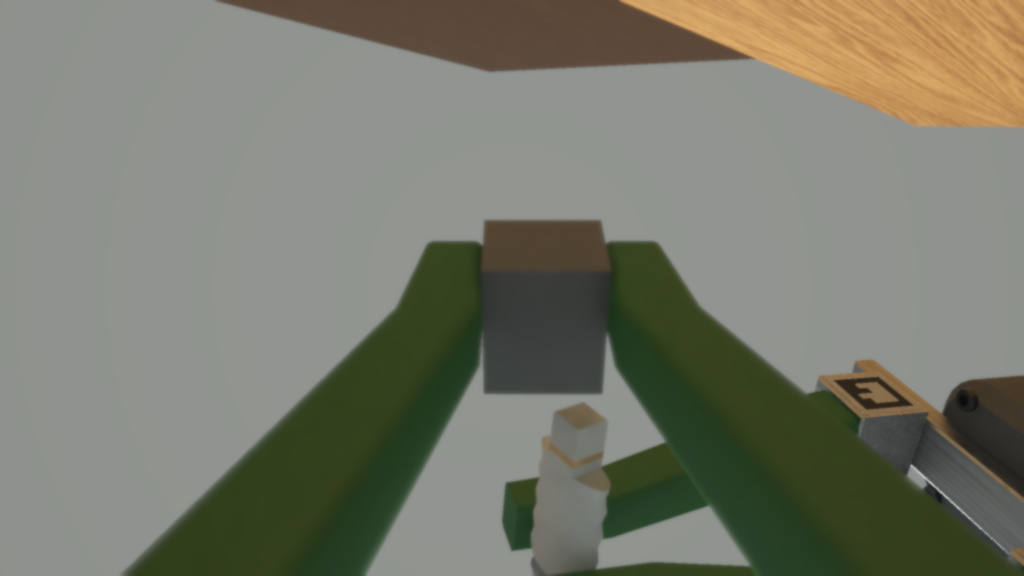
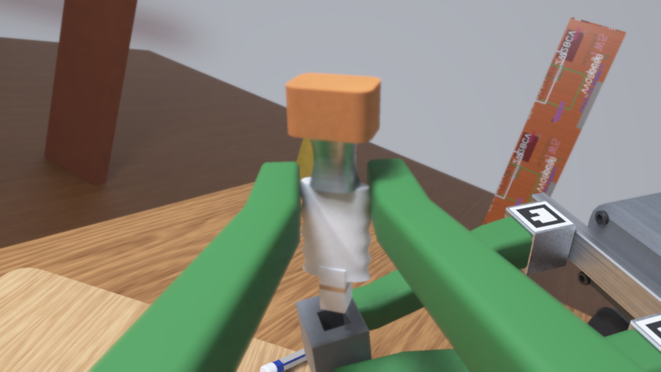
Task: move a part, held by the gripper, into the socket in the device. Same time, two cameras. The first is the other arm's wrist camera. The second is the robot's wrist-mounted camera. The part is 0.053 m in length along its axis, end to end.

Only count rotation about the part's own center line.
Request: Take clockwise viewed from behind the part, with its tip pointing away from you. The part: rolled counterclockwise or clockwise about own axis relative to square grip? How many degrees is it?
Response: 20 degrees clockwise

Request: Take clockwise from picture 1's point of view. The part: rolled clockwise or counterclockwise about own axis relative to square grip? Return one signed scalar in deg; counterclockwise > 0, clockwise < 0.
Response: +20

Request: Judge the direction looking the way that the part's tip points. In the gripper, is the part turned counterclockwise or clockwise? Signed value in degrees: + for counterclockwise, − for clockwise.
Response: -20
